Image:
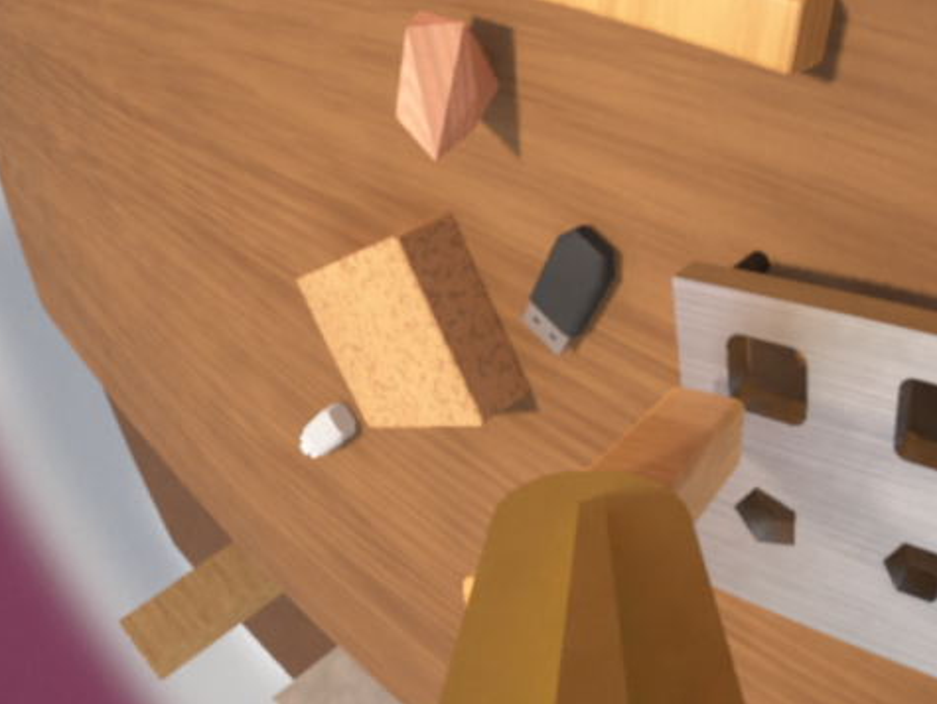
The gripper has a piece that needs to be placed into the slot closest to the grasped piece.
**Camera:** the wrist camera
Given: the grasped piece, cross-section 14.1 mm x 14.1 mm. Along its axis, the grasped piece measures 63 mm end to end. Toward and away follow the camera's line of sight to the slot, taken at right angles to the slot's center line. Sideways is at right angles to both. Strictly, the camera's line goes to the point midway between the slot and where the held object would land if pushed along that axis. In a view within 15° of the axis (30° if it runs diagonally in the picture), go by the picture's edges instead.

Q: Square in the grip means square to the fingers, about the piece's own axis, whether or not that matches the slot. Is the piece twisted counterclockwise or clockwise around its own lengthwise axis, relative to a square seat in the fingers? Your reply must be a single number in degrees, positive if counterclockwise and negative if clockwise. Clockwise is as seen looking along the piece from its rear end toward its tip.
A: 0.0
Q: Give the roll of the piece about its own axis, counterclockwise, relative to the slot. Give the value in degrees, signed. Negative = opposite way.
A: -1.9
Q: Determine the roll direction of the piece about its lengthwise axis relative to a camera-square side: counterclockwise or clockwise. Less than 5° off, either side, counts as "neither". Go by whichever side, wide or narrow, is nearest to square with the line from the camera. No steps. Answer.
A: Counterclockwise
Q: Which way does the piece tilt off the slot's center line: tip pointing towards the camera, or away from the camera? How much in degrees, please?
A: Away, 15.0°
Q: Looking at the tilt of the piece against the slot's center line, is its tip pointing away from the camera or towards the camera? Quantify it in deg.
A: Away, 15.0°
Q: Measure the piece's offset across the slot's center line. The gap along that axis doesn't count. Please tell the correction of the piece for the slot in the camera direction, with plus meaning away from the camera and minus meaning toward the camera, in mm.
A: -8 mm
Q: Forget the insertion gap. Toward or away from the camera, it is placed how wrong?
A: Too far away from the camera
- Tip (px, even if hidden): [706, 427]
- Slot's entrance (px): [766, 380]
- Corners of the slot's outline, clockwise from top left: [725, 330], [808, 351], [806, 430], [729, 406]
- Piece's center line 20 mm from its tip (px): [660, 478]
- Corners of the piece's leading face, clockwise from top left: [674, 387], [743, 401], [737, 466], [671, 450]
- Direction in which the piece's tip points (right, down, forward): [0.48, -0.33, 0.81]
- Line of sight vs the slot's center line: 42.5°
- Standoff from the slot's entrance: 11 mm
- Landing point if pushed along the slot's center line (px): [736, 397]
